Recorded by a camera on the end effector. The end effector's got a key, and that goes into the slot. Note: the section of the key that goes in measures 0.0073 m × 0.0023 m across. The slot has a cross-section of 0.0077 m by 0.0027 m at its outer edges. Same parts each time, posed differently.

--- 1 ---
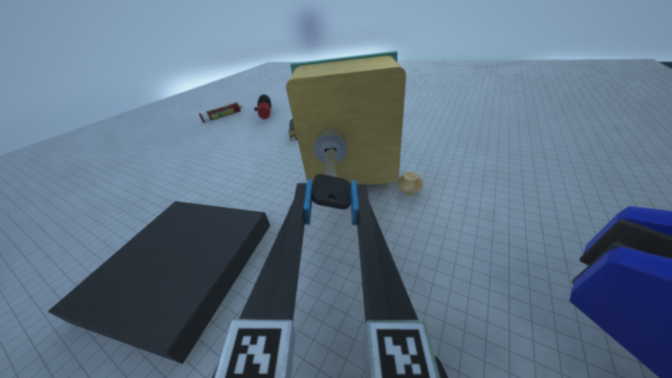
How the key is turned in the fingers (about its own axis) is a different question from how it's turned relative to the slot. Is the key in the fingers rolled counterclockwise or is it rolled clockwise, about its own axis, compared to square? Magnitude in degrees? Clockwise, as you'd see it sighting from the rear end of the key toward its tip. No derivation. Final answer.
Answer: 14° clockwise
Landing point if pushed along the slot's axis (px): (332, 145)

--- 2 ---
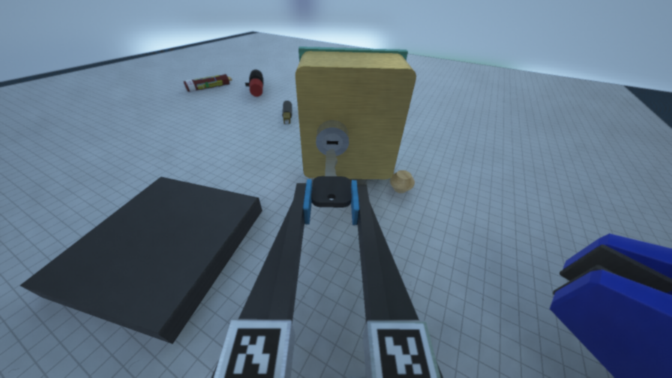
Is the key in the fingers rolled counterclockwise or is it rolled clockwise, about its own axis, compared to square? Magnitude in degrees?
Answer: 0°
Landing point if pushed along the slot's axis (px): (332, 142)

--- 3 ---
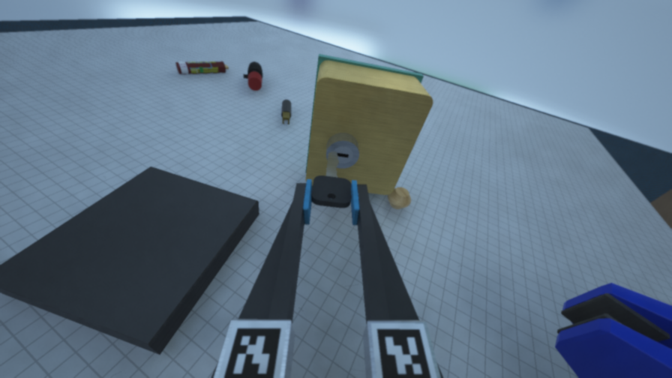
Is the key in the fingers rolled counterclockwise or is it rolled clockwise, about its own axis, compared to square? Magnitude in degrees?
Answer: 6° clockwise
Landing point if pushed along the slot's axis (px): (334, 149)

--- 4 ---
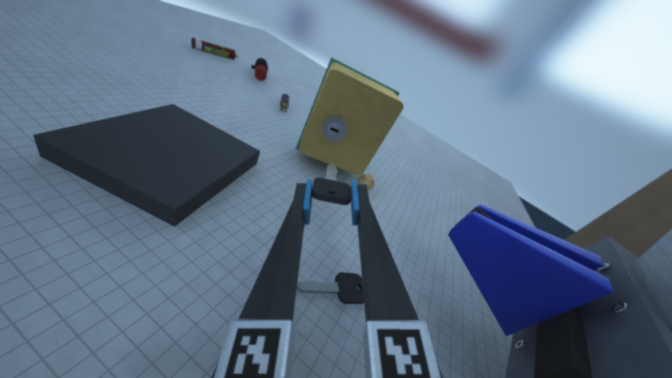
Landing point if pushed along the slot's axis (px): (333, 128)

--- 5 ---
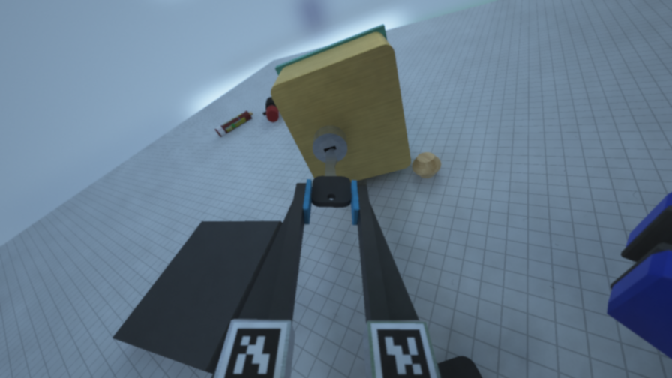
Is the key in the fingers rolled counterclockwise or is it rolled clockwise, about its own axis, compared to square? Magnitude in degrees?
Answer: 0°
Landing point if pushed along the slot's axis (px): (332, 150)

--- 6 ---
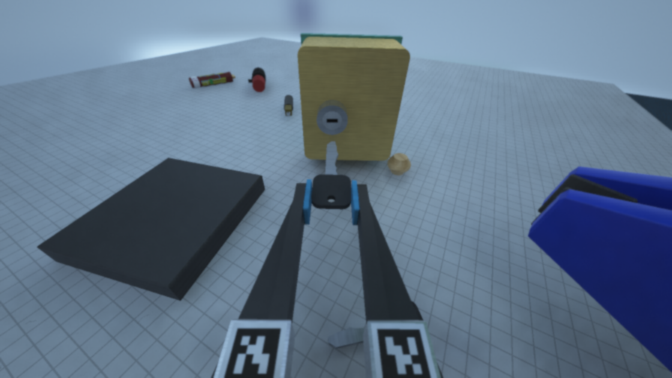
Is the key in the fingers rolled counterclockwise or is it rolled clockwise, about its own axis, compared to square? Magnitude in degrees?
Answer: 0°
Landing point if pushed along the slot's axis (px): (333, 122)

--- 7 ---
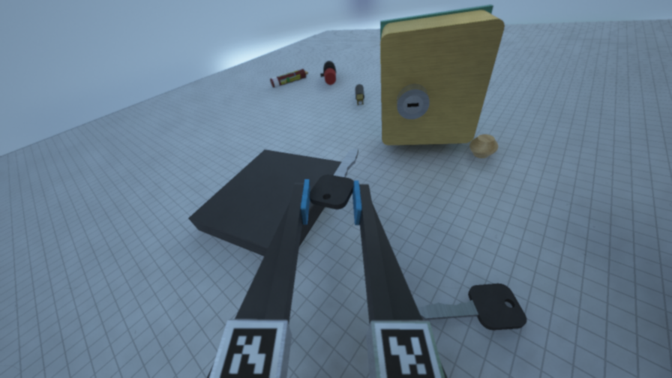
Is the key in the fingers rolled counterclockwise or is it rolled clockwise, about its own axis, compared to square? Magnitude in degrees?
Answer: 10° counterclockwise
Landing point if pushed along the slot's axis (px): (364, 115)

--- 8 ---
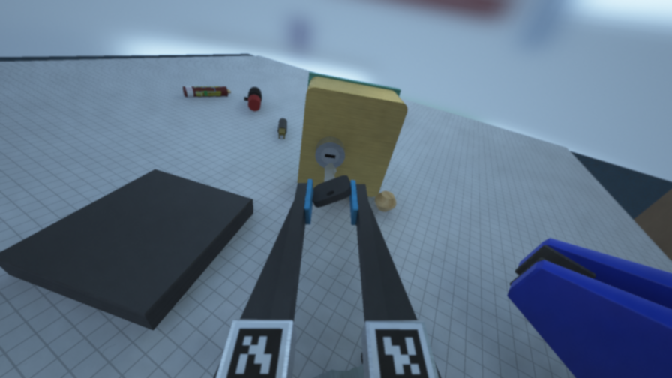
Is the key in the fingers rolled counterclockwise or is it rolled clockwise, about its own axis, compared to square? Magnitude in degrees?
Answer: 23° counterclockwise
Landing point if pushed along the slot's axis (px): (331, 150)
